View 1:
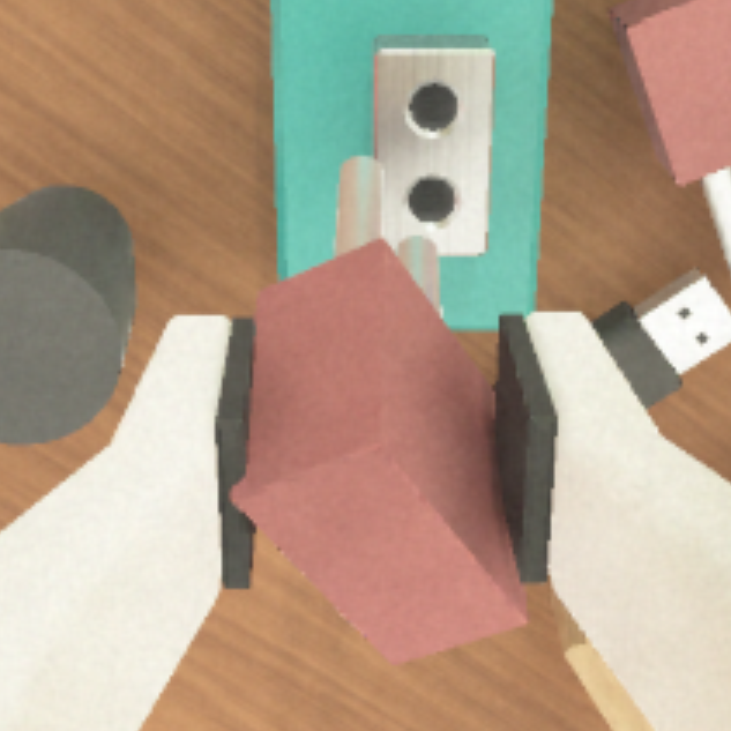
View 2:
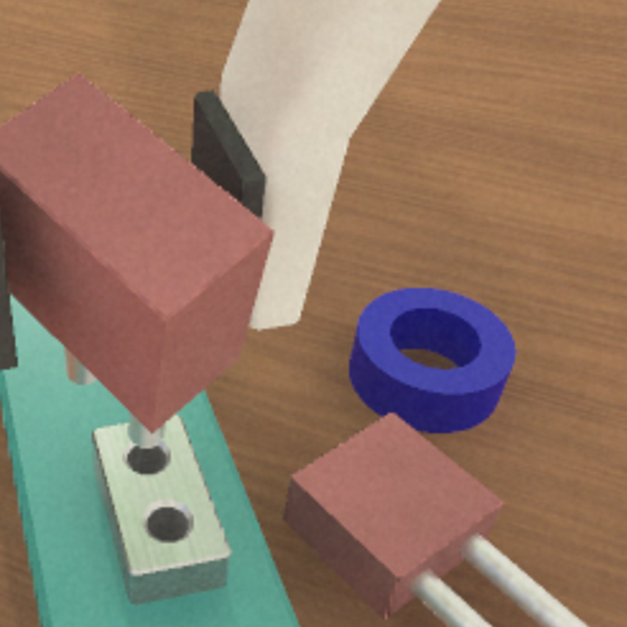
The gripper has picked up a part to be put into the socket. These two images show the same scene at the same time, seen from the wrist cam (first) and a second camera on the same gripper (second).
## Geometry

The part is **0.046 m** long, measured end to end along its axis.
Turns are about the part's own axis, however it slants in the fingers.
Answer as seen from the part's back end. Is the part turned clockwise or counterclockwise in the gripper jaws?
counterclockwise
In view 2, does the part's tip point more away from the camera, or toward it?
away
